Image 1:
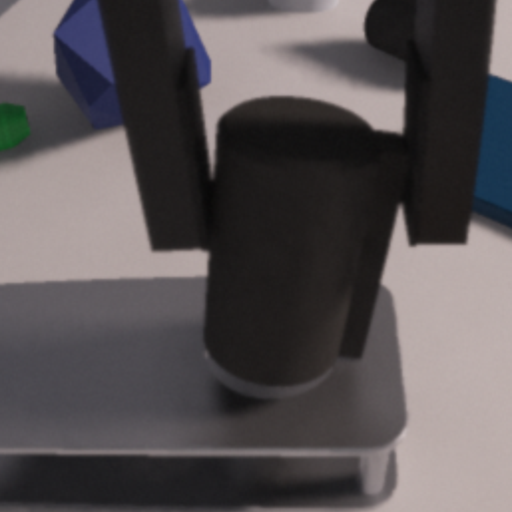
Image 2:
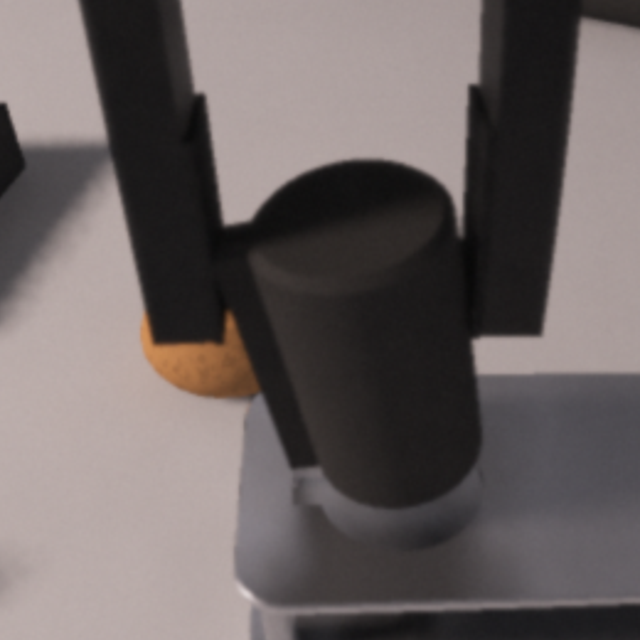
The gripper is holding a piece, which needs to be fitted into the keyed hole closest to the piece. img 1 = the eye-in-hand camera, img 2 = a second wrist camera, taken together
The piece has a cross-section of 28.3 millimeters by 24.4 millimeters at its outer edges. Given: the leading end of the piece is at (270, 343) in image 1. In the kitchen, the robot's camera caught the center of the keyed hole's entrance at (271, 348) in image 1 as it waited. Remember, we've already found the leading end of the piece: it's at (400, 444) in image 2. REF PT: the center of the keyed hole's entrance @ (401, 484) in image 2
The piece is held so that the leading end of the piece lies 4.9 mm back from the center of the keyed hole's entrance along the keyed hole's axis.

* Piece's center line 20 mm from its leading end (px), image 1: (283, 252)
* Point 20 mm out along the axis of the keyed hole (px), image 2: (400, 386)
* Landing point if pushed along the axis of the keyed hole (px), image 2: (400, 466)
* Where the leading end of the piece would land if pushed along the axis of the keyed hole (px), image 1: (271, 361)
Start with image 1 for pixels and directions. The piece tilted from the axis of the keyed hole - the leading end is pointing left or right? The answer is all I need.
Left
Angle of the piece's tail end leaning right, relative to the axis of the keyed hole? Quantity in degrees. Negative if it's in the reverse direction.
8
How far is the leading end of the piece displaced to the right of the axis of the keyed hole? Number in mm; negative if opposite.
-0.1
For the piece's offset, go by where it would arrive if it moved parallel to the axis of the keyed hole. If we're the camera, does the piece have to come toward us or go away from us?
away from us
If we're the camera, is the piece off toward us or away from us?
toward us
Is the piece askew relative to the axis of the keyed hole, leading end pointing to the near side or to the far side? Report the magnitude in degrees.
4° to the near side
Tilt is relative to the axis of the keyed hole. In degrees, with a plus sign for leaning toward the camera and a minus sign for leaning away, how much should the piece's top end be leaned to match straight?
+4°
